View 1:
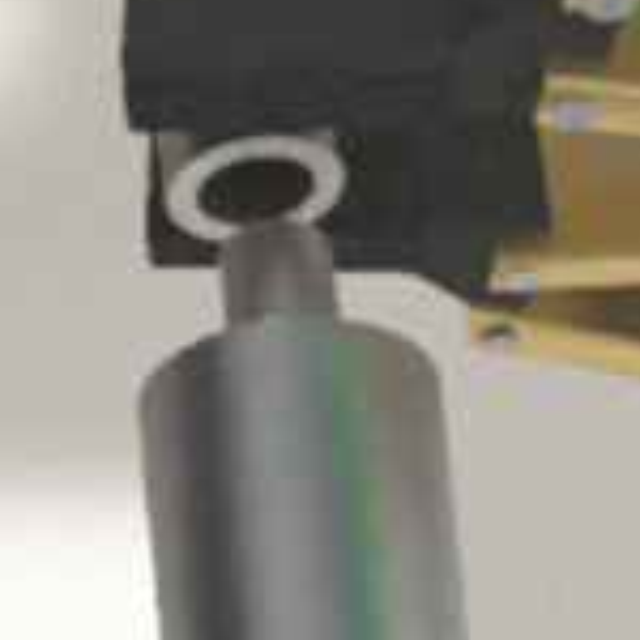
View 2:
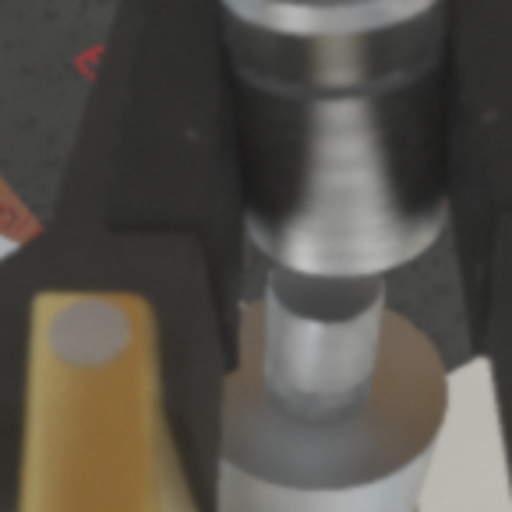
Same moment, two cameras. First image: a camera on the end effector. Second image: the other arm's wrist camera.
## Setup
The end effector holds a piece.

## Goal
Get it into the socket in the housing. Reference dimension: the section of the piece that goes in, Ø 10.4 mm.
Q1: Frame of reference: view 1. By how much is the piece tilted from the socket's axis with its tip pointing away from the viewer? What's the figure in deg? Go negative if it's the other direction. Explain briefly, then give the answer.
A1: Tip at (274, 252)
30 mm back along its center line: (304, 552)
If it were straight, that would be at (334, 561)
The difference has a component of 12.1 px toward the viewer
At about 3.86 px/mm, that's 12.1 / 3.86 = 3.1 mm
Its rear end leans asin(3.1 / 30) = 6° that way, so its tip points away from the viewer
So: 6
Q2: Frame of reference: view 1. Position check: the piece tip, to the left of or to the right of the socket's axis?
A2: right
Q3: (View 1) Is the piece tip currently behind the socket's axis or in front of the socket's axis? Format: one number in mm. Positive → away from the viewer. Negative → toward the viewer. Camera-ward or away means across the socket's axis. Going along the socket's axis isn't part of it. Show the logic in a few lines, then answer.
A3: View 1: tip at (274, 252), socket at (256, 191)
View 2: tip at (326, 282), socket at (345, 208)
Let g be the gap along the axis, d the offset away from view 1's camera, and s the offset to the right in view 1
s ≈ 0.6 mm
In view 1 it looks 5.8 mm out along the axis: 0.82 g + 0.57 d = 5.8
In view 2 it looks -2.1 mm across the axis (right is positive): 1.0 d - 0.09 s = -2.1
Solving: g = 8.5 mm, d = -2.0 mm
So: -2.0
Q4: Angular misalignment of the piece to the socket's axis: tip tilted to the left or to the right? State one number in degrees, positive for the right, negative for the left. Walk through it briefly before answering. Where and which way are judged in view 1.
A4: Tip at (274, 252)
30 mm back along its center line: (304, 552)
If it were straight, that would be at (334, 561)
The difference has a component of 27.3 px to the left
At about 12.37 px/mm, that's 27.3 / 12.37 = 2.2 mm
Its rear end leans asin(2.2 / 30) = 4° that way, so its tip points to the right
So: 4
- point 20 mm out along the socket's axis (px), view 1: (291, 374)
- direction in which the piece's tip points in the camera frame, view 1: [-0.09, -0.89, 0.44]
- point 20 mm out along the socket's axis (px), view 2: (354, 360)
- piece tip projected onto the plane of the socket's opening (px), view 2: (321, 213)
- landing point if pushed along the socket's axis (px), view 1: (260, 178)
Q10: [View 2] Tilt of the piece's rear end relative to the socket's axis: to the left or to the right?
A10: left
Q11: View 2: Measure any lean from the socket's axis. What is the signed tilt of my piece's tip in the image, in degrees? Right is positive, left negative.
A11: 6°
